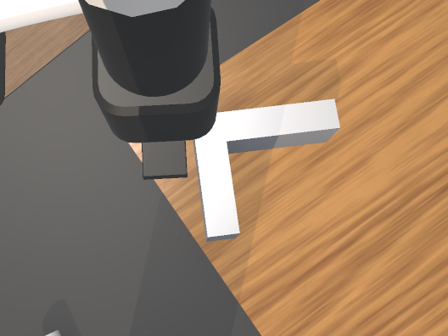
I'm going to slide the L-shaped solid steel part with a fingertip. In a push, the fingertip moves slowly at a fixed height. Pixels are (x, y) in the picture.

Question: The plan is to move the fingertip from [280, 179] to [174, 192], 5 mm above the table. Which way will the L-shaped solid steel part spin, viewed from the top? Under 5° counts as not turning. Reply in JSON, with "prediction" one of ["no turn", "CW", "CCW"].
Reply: {"prediction": "CW"}
